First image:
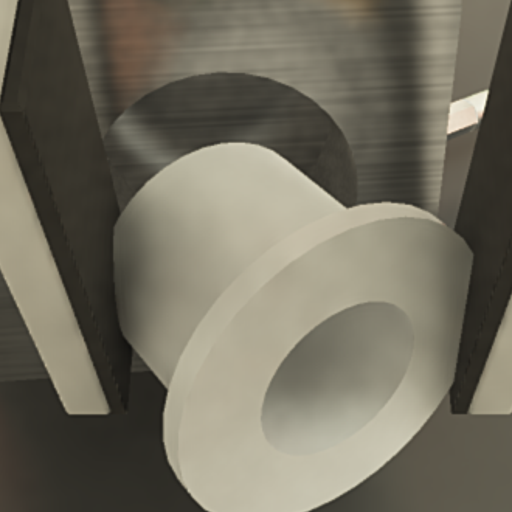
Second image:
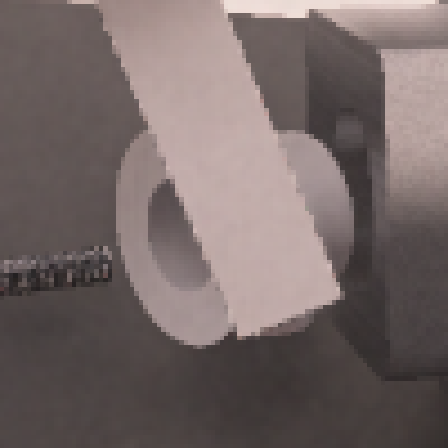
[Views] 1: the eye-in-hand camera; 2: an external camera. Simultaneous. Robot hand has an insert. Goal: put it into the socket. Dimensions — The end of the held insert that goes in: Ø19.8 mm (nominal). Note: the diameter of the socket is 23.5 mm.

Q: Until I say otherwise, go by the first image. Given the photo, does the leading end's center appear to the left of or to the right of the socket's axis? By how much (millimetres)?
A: 2 mm left

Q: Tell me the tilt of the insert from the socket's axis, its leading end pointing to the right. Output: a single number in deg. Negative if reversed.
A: -28

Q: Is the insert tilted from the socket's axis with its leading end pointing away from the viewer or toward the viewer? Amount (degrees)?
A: 3° toward

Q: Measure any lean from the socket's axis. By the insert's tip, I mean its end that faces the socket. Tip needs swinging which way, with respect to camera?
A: Away from the camera.

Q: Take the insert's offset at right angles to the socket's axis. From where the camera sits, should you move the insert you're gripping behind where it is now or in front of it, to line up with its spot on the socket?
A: In front

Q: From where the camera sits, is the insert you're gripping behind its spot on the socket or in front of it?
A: Behind

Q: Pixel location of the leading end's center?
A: (208, 252)

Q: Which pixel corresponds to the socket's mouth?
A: (224, 199)

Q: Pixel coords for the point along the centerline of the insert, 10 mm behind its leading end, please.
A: (275, 317)

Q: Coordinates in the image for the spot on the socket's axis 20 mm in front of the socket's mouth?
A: (242, 347)

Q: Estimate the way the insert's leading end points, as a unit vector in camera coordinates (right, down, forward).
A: [-0.56, -0.57, 0.61]

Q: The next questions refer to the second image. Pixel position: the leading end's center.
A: (302, 210)

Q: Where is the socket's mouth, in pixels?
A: (352, 200)

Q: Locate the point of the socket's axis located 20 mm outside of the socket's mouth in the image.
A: (190, 208)

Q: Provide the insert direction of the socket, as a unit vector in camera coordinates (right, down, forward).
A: [0.96, -0.08, 0.27]

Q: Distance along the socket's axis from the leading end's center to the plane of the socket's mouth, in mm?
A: 6 mm

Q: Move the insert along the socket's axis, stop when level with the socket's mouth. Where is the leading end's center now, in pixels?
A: (349, 208)

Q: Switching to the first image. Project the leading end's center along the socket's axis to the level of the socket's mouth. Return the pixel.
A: (205, 213)
